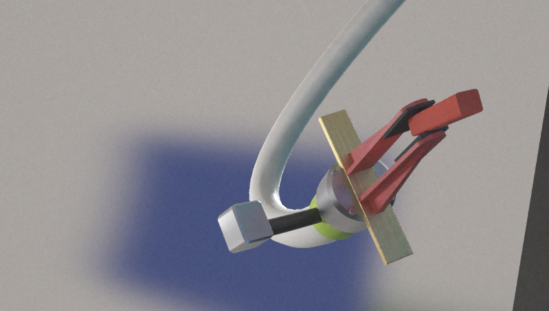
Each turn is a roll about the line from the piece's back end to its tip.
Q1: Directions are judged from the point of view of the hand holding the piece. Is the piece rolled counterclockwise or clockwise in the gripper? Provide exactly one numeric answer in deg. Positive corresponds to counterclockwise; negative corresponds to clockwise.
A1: 8

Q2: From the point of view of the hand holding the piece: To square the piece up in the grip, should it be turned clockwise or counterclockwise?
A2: Clockwise
